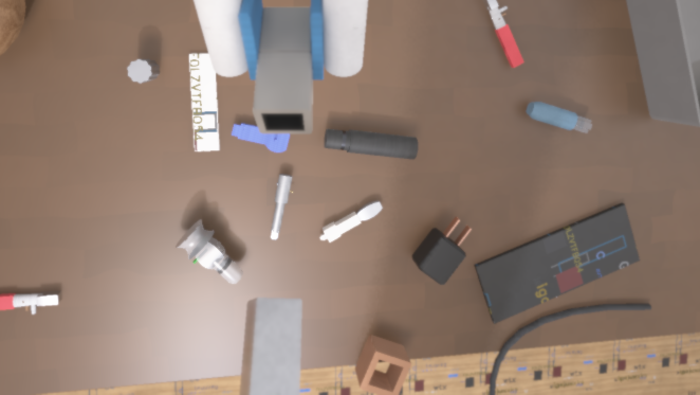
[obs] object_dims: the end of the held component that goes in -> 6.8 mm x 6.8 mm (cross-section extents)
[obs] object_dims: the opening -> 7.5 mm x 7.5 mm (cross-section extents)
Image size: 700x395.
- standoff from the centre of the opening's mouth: 3.0 cm
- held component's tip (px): (274, 299)
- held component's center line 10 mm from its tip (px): (269, 379)
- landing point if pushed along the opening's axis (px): (284, 122)
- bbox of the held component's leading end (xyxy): [247, 297, 302, 301]
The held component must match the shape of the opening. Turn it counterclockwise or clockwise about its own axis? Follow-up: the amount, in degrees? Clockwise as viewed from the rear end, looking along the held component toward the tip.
counterclockwise, 21°
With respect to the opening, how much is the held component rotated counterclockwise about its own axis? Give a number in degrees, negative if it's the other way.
-21
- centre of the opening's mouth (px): (283, 122)
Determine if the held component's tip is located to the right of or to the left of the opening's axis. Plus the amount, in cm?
0.0 cm
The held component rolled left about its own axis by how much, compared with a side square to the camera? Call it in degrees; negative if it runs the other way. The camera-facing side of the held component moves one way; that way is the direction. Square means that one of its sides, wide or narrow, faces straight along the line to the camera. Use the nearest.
-14
